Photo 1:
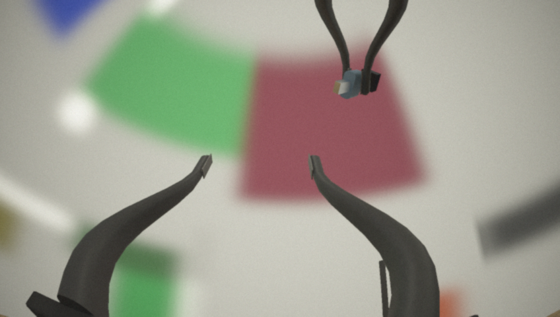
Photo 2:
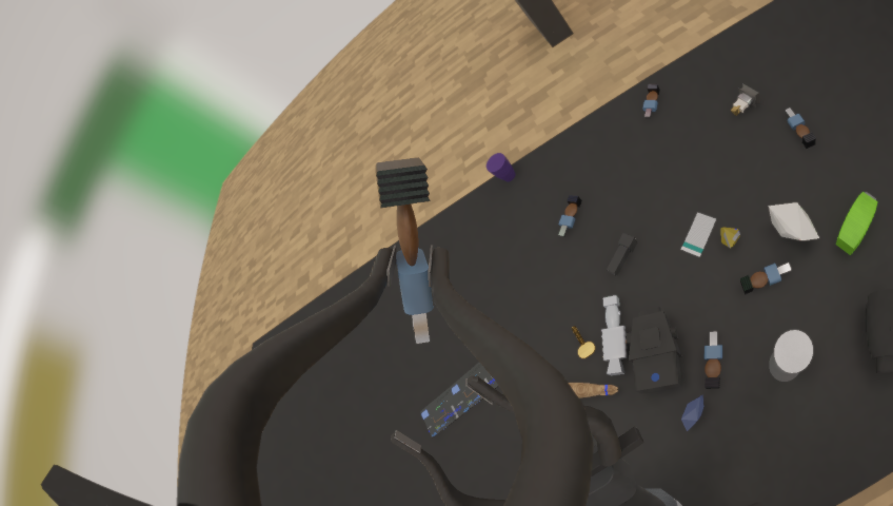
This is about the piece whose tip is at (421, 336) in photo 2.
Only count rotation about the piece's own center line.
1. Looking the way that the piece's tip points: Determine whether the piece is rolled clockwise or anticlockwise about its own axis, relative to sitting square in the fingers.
anticlockwise

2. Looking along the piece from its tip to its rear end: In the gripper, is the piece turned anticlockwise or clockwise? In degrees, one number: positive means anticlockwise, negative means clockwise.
-11

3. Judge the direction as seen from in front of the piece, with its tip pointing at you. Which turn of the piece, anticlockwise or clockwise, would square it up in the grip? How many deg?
11 degrees anticlockwise

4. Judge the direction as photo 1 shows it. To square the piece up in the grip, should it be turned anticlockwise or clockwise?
anticlockwise
